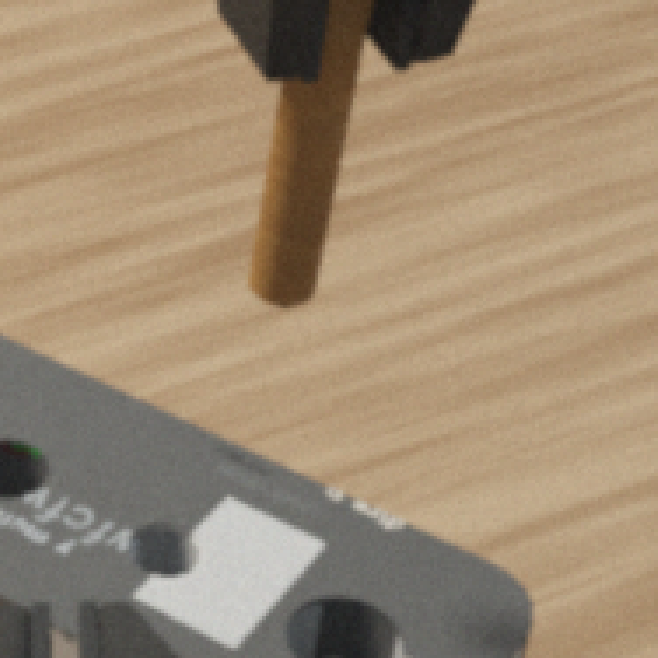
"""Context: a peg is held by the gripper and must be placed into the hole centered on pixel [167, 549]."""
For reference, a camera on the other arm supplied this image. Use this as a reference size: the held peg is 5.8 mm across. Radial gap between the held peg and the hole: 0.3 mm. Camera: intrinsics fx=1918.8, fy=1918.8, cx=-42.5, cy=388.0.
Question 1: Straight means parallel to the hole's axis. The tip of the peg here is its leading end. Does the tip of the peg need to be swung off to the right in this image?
Yes.
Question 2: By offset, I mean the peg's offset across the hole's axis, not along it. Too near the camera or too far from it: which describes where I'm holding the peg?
Too near the camera.
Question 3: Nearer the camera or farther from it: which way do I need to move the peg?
Farther from it.
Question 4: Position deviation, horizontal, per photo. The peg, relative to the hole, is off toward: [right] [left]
Right
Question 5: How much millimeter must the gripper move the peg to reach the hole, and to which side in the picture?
7.7 mm to the left
